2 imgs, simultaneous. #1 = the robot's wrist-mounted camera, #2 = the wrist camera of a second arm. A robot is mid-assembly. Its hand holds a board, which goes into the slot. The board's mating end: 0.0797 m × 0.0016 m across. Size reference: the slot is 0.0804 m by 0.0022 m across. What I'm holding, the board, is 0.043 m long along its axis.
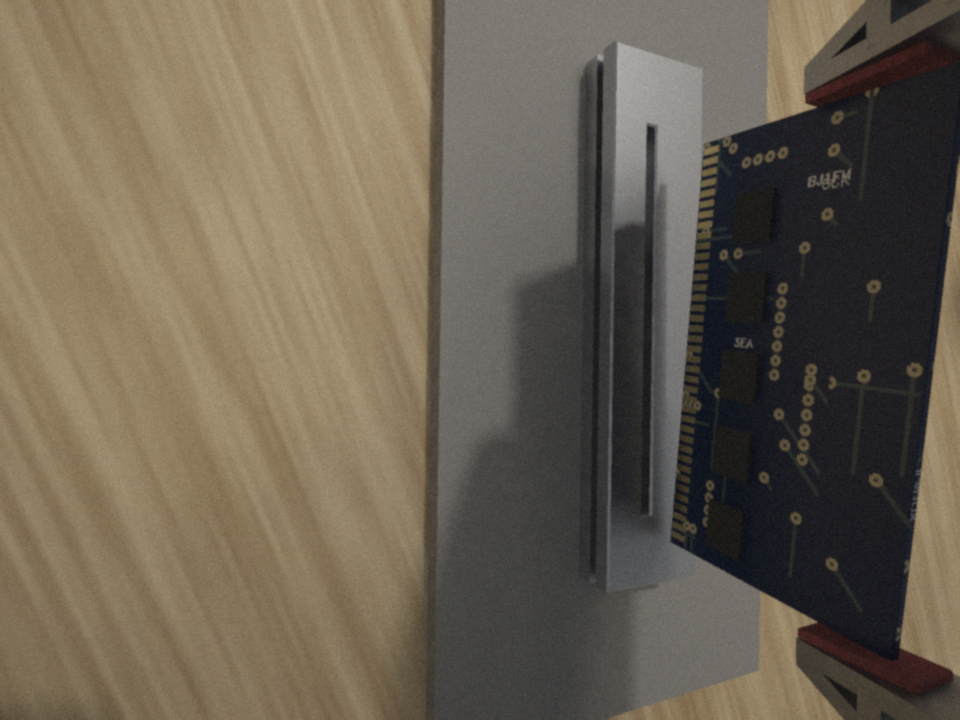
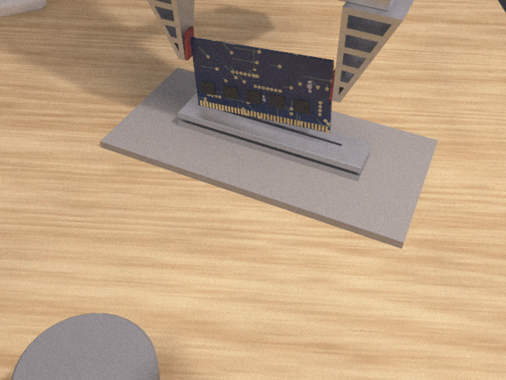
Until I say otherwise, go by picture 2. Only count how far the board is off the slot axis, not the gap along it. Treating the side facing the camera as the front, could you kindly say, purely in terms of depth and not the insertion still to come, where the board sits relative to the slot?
In front of it
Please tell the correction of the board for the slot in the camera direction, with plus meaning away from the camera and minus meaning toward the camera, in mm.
+3 mm
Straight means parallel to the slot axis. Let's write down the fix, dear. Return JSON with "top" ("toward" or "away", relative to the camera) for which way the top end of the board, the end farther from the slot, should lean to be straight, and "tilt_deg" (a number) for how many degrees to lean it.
{"top": "toward", "tilt_deg": 2}
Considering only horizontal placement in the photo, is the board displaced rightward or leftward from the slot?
It's displaced leftward.
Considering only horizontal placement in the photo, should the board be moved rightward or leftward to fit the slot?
It should be moved rightward.
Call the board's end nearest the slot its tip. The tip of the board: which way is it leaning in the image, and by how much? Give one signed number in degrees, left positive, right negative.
-5°
